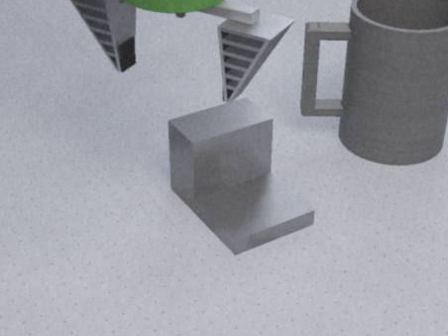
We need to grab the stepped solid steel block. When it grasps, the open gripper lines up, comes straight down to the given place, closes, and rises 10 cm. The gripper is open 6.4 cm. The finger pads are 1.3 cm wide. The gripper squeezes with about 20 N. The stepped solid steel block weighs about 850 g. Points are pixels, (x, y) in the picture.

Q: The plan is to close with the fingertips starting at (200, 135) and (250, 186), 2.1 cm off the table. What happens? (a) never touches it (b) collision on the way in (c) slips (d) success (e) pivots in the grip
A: d
